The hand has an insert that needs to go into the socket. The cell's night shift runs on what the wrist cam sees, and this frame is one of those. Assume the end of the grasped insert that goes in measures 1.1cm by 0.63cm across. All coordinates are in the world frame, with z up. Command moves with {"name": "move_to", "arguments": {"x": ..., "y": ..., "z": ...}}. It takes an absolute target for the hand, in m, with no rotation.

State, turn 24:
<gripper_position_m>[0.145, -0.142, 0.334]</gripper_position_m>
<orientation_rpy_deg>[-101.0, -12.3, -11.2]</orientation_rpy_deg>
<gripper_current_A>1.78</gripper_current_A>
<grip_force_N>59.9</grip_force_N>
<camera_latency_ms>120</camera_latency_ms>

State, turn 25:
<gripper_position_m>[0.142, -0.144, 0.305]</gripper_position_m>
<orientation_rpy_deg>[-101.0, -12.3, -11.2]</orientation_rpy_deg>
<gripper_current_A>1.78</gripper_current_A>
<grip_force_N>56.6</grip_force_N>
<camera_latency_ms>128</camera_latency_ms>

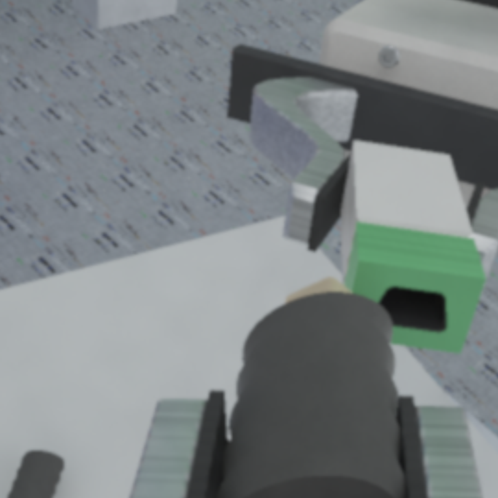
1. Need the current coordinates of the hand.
[0.142, -0.144, 0.305]
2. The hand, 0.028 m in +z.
{"name": "move_to", "arguments": {"x": 0.142, "y": -0.144, "z": 0.333}}
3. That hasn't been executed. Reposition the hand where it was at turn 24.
{"name": "move_to", "arguments": {"x": 0.145, "y": -0.142, "z": 0.334}}
